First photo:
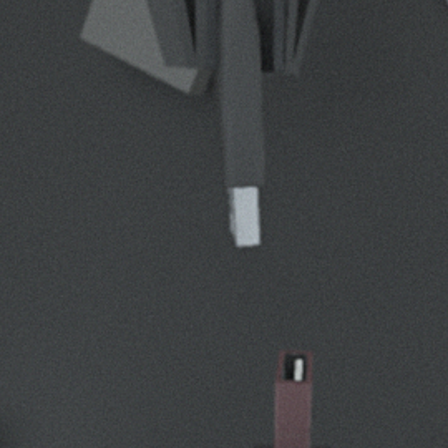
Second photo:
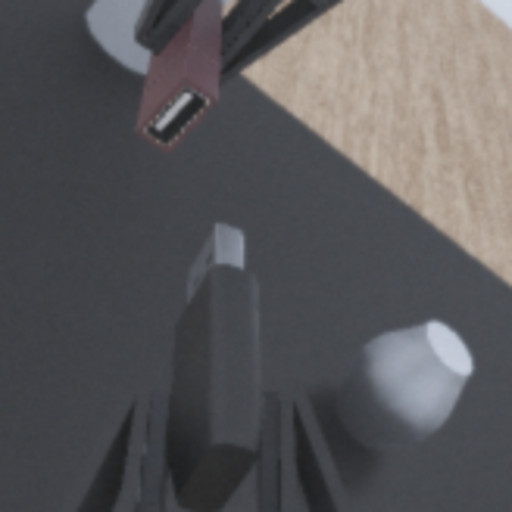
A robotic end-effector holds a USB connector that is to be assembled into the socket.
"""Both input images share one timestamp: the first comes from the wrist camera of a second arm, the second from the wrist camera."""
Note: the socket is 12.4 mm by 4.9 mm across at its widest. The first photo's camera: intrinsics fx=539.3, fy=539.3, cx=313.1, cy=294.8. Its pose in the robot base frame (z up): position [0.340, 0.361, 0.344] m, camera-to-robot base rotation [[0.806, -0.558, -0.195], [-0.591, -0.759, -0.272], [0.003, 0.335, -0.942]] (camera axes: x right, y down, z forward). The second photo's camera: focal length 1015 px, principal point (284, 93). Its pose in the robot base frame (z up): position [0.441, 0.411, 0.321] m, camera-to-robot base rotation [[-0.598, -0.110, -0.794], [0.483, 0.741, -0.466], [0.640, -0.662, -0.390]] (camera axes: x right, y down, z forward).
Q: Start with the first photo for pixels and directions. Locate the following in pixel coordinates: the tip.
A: (245, 238)
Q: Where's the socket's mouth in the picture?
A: (294, 366)
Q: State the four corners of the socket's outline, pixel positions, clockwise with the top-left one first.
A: (285, 353), (306, 354), (305, 380), (282, 379)
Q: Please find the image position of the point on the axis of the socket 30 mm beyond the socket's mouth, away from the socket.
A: (298, 240)
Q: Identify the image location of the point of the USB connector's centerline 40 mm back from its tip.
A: (233, 29)
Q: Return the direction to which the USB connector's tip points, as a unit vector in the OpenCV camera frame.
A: [0.01, 0.93, 0.36]
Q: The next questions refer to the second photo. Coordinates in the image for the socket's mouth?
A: (176, 116)
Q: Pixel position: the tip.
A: (215, 252)
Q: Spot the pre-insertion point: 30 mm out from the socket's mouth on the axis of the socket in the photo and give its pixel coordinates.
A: (164, 213)
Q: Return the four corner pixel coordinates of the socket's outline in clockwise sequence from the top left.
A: (186, 86), (208, 101), (166, 145), (145, 131)
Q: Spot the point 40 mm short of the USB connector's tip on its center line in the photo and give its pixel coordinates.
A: (215, 451)
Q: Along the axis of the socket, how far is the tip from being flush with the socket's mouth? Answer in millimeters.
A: 29.7 mm
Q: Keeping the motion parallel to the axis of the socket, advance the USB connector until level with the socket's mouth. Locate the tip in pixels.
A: (220, 153)
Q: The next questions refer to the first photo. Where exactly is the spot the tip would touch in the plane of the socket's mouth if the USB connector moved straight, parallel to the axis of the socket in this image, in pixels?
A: (246, 361)
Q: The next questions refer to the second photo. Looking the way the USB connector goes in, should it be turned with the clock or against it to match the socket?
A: With it
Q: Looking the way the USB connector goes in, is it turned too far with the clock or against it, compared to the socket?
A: Against it
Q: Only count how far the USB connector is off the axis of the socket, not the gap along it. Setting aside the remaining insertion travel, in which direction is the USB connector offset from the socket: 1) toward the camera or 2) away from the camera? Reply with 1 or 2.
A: 2
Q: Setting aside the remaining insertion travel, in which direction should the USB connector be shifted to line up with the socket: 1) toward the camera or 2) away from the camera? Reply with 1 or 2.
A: 1
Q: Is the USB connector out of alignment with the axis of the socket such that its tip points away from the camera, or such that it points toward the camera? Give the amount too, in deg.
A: Toward, 1.4°
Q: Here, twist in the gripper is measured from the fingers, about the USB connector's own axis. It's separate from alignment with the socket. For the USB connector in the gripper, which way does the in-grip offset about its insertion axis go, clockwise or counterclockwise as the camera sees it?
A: clockwise
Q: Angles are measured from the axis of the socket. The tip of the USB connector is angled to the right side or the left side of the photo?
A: It is angled to the left side.
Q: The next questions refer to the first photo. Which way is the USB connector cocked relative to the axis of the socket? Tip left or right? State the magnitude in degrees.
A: Right, 2.4°
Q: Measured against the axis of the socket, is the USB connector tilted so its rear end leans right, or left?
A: Left
